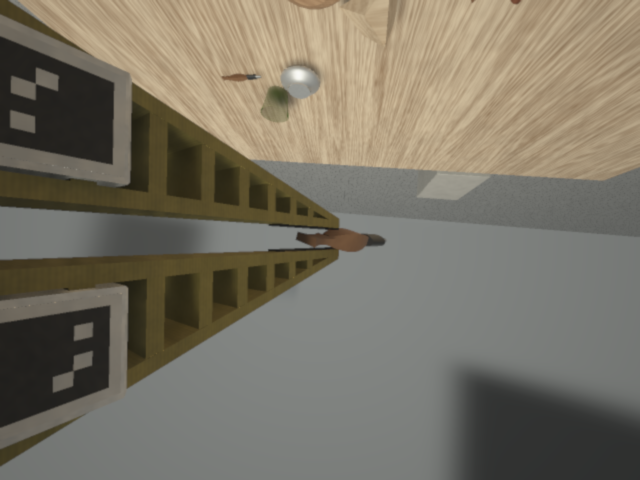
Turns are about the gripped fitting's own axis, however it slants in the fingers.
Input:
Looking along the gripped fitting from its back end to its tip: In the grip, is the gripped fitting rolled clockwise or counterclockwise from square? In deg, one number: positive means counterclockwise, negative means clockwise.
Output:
-17
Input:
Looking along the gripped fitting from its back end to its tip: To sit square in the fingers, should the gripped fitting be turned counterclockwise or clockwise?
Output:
counterclockwise
